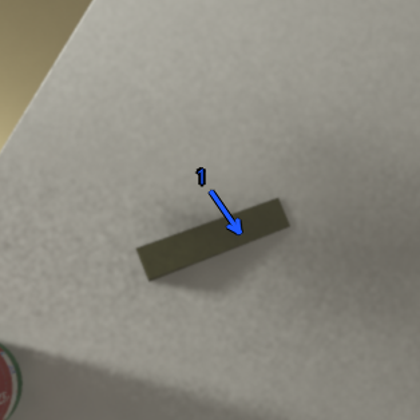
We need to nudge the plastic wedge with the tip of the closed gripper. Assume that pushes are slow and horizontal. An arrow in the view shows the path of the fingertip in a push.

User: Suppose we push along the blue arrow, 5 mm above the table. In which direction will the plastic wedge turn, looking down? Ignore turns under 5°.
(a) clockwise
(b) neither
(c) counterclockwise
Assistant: a
